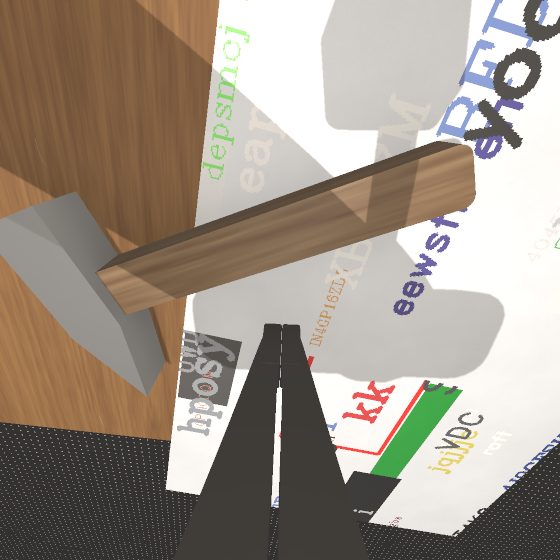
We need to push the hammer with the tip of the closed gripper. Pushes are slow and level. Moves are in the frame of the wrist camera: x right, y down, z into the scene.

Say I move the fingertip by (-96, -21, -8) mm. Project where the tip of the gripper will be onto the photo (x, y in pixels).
(106, 299)

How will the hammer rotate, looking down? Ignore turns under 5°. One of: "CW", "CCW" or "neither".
neither
